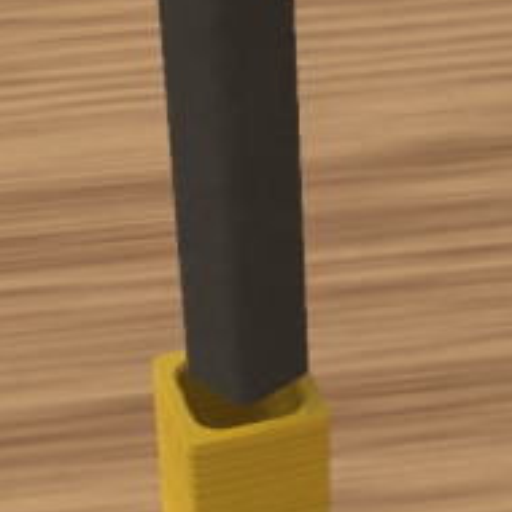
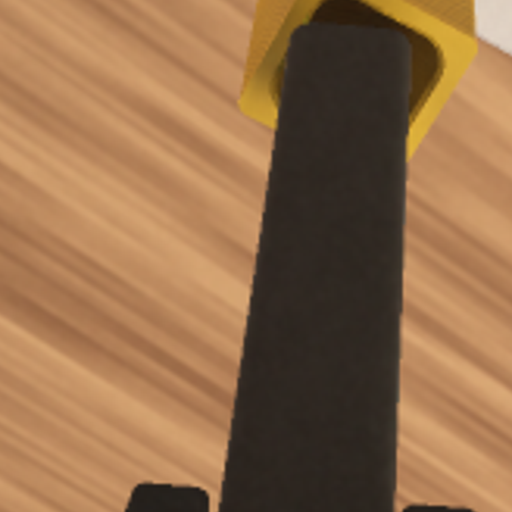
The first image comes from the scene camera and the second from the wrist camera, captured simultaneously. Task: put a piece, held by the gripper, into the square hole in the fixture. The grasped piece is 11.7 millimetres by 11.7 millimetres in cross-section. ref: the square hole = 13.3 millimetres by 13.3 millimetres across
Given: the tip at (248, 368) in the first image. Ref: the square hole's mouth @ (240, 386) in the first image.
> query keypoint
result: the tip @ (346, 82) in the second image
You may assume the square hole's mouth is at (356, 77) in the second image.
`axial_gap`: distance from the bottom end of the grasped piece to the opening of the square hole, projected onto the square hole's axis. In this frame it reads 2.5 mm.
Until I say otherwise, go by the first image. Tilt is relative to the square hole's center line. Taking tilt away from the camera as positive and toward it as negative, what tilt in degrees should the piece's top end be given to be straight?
-2°
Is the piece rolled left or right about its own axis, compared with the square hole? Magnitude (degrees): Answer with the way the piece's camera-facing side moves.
Right, 25°
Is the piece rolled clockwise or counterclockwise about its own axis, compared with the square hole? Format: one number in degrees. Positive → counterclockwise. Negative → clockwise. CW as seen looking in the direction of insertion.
25
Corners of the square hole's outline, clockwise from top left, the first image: (172, 364), (276, 343), (309, 408), (201, 431)
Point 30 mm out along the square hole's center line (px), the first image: (232, 178)
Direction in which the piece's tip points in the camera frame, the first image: [0.03, 0.81, 0.59]
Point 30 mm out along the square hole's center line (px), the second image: (347, 224)
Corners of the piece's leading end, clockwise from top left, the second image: (289, 20), (413, 30), (401, 141), (283, 131)
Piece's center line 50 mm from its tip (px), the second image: (318, 386)
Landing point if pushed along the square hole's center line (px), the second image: (347, 71)
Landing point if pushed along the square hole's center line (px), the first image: (248, 384)
